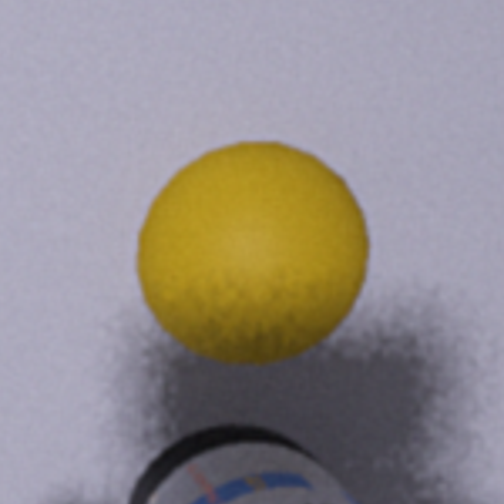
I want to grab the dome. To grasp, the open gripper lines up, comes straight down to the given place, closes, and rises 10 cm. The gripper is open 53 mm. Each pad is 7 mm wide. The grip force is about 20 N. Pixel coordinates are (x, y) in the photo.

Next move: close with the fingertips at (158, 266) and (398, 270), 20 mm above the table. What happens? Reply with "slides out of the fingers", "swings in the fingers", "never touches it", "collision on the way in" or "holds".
slides out of the fingers
